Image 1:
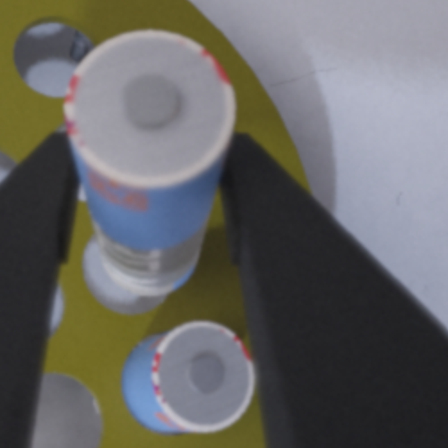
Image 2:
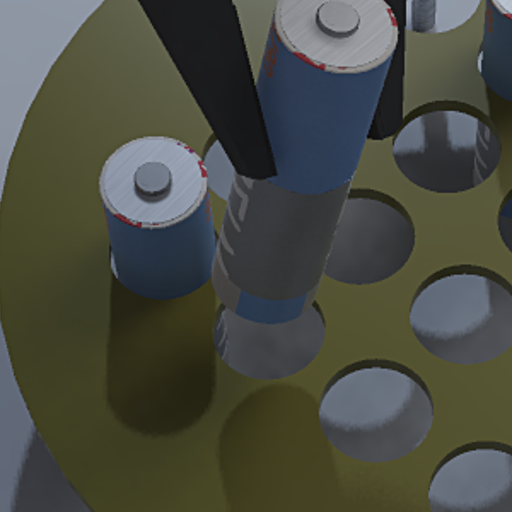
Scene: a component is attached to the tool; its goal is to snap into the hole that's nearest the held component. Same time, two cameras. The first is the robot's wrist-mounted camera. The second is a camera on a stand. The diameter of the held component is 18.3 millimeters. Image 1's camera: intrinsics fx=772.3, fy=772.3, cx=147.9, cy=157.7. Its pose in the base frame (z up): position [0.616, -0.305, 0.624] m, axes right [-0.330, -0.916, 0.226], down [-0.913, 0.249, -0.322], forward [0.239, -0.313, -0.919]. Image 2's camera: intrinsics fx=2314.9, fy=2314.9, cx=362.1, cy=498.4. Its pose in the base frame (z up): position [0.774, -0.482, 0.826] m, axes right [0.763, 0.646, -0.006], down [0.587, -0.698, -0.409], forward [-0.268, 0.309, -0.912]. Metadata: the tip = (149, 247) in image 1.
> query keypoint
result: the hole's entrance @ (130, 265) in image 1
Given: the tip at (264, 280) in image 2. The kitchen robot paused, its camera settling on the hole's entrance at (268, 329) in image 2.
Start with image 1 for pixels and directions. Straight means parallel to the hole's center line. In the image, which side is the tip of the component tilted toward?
Right

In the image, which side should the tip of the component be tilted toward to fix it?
Left

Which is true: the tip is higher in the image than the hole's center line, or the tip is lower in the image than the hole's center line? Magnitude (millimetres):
0 mm

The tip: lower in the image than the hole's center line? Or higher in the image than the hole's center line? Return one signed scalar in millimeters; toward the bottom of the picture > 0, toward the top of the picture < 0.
0

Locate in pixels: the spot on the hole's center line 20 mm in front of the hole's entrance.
(152, 244)

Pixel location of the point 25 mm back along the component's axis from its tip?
(149, 209)

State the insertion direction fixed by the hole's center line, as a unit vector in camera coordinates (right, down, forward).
[-0.23, 0.32, 0.92]

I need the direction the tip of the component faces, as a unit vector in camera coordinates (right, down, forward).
[0.00, 0.34, 0.94]

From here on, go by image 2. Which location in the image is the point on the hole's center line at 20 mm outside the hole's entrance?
(263, 272)

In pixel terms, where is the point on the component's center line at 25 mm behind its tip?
(289, 190)

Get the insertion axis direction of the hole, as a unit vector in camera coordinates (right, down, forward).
[0.01, 0.41, 0.91]

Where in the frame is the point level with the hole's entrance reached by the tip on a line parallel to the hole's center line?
(268, 329)

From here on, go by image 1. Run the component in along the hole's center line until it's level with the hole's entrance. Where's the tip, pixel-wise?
(130, 265)

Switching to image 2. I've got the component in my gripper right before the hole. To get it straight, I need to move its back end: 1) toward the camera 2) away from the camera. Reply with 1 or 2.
1

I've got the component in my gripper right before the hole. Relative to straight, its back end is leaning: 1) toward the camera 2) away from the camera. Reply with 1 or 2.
2
